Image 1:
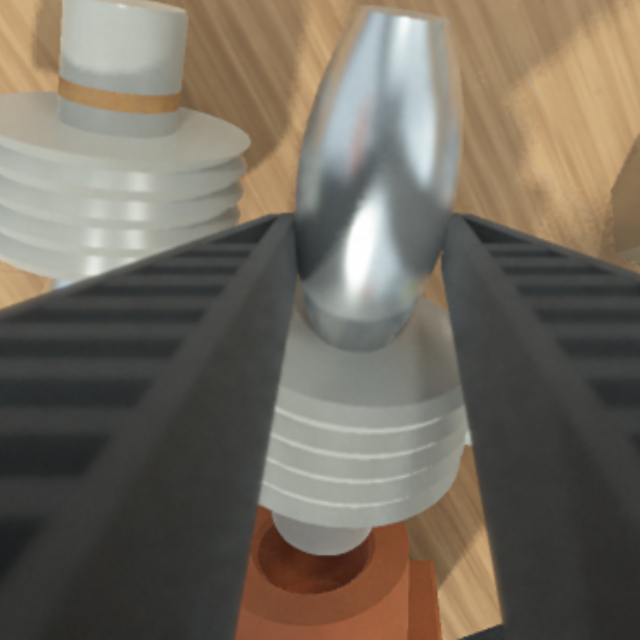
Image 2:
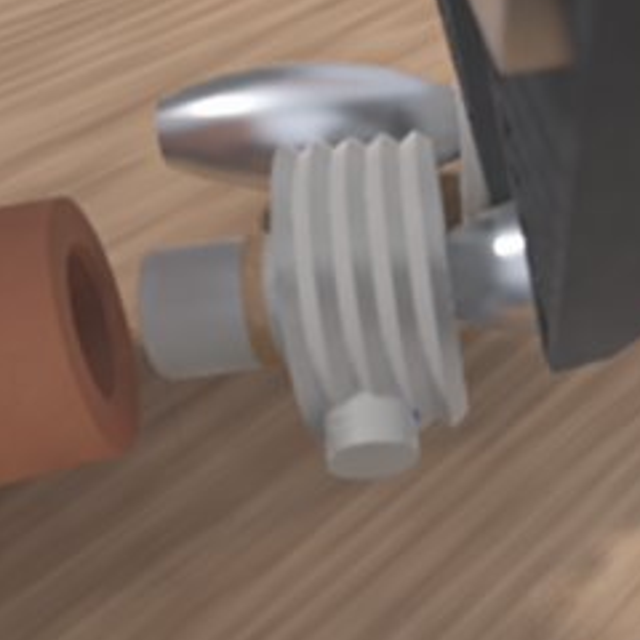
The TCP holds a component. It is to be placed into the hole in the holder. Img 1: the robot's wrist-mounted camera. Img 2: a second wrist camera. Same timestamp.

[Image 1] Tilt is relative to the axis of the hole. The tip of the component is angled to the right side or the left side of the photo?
It is angled to the left side.
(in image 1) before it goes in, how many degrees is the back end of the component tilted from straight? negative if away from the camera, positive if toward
+4°
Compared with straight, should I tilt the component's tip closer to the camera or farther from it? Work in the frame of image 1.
Closer to the camera.
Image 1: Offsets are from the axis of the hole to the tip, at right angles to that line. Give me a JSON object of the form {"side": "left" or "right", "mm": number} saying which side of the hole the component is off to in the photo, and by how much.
{"side": "right", "mm": 1}
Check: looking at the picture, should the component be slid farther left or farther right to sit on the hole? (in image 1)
Farther left
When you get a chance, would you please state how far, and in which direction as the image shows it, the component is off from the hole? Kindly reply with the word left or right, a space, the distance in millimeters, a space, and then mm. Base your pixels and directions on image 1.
right 1 mm
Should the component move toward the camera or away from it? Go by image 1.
away
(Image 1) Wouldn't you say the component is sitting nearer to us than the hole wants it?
Yes
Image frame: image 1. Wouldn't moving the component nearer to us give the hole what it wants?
No
